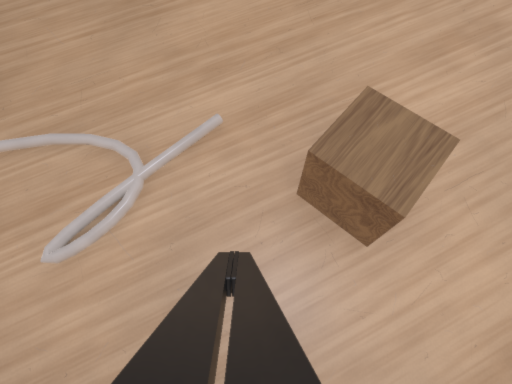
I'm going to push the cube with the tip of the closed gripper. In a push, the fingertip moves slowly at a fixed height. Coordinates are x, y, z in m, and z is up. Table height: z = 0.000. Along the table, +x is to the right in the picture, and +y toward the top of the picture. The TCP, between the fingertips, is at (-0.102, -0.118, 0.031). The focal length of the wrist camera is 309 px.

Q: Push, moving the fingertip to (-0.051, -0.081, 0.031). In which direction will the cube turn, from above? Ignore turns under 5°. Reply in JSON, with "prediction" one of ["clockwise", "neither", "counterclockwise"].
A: {"prediction": "neither"}

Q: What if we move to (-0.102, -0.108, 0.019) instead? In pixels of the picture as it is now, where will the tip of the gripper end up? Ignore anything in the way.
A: (235, 244)

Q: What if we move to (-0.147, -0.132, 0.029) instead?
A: (119, 297)

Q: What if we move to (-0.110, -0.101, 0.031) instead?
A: (215, 220)
